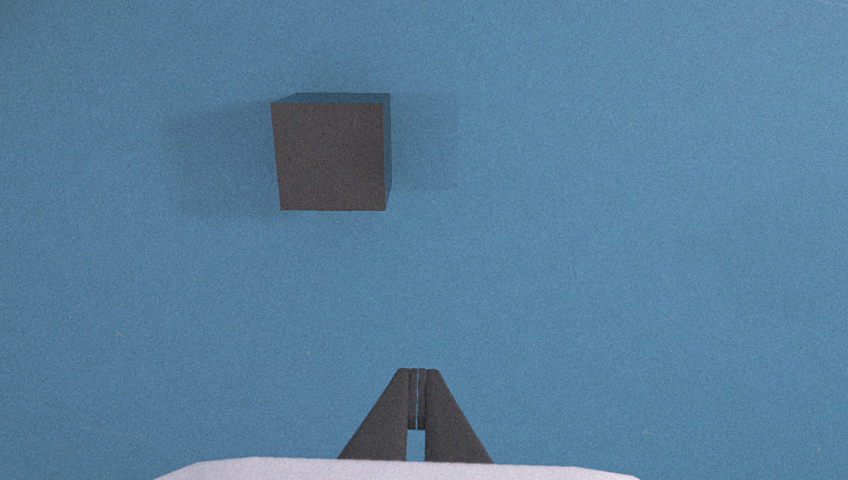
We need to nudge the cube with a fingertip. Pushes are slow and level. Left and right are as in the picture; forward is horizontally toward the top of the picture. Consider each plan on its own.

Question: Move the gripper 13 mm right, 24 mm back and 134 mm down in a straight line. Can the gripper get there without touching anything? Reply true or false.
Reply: true

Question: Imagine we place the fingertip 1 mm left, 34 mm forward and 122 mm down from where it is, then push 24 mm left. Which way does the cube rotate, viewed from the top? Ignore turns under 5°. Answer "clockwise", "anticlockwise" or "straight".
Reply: straight

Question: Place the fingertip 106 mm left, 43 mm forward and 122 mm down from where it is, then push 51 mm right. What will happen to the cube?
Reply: It slides, and turns clockwise by about 15° (seen from above).
